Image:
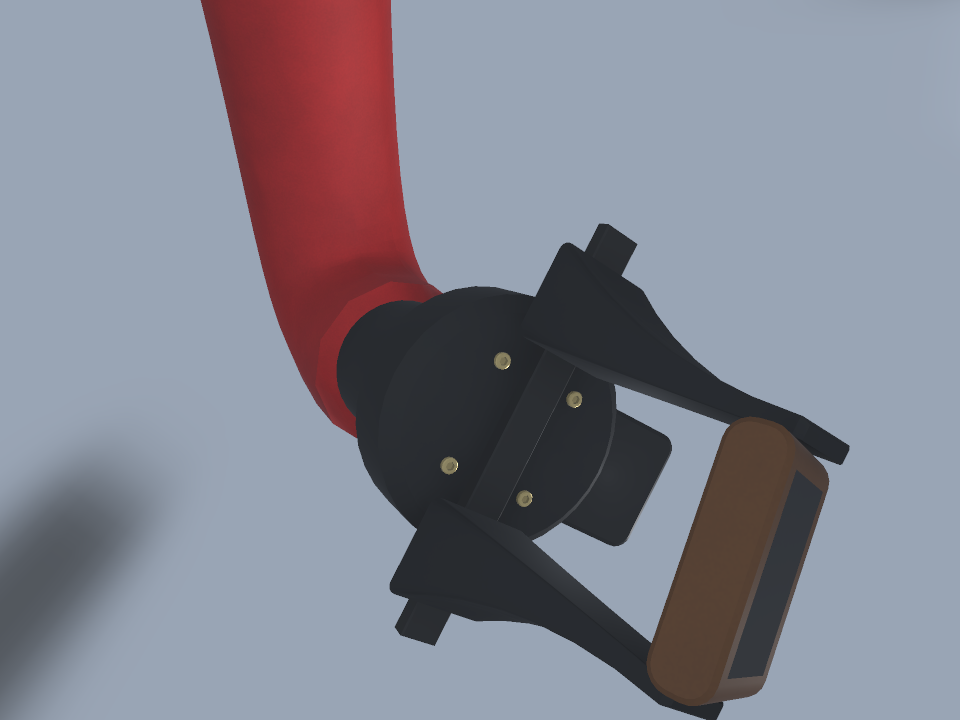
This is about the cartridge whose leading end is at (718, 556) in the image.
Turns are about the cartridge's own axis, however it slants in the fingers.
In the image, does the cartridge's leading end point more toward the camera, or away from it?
toward

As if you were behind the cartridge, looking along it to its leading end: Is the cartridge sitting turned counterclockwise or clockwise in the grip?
clockwise

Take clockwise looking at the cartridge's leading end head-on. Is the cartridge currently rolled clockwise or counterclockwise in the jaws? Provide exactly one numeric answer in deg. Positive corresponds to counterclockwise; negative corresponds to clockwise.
7.6
